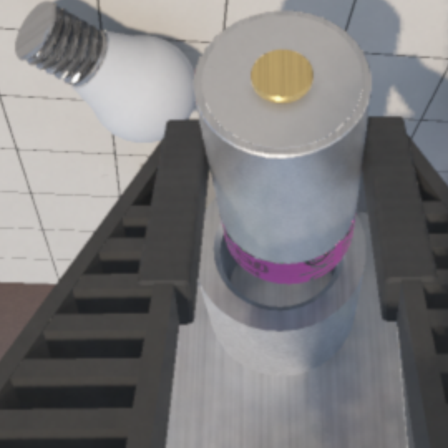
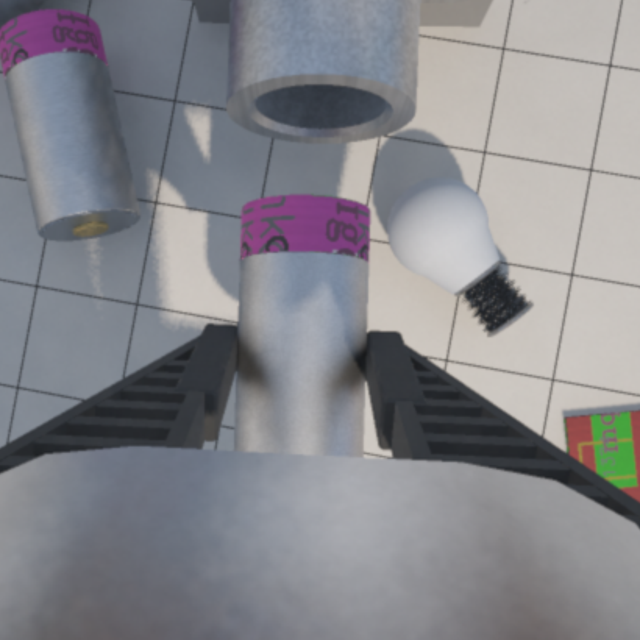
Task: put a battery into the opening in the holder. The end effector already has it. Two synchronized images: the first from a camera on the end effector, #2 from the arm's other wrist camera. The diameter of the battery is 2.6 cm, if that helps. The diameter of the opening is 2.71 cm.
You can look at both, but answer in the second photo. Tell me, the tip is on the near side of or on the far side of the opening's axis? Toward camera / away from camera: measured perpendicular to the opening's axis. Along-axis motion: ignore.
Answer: Near side
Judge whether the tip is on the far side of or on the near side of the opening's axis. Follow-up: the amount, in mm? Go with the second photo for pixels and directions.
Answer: Near side, 3.9 mm
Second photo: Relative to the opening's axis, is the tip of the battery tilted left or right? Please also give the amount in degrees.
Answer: 0 degrees
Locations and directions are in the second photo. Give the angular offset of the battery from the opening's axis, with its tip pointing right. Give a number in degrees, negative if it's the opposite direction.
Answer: 0
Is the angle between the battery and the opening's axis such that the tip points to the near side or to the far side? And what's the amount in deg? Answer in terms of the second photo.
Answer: 0 degrees
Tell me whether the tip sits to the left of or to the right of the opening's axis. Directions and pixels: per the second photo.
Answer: Left
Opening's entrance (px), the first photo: [279, 246]
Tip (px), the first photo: [288, 223]
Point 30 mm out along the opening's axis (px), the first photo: [276, 185]
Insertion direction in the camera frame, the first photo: [0.02, 0.50, 0.86]
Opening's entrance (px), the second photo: [320, 113]
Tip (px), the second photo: [305, 209]
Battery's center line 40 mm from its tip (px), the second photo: [299, 408]
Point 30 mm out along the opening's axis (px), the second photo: [314, 257]
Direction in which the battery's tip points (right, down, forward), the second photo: [0.03, -1.00, 0.02]
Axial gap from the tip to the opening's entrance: 21.1 mm
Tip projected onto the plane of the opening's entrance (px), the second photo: [309, 105]
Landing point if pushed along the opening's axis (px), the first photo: [289, 262]
